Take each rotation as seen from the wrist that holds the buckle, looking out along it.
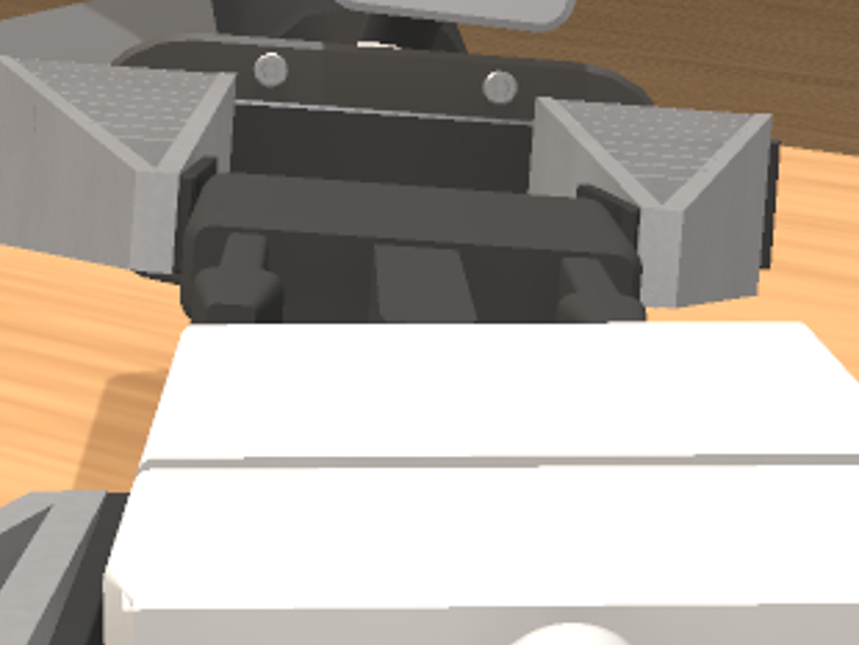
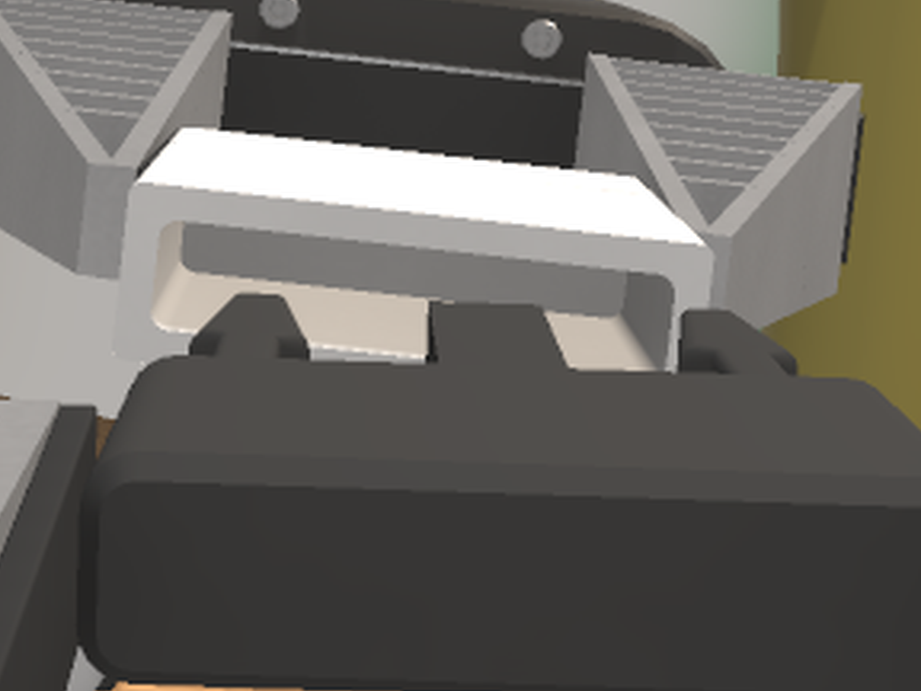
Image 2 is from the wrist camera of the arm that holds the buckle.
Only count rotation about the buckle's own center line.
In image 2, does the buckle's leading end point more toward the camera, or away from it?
away
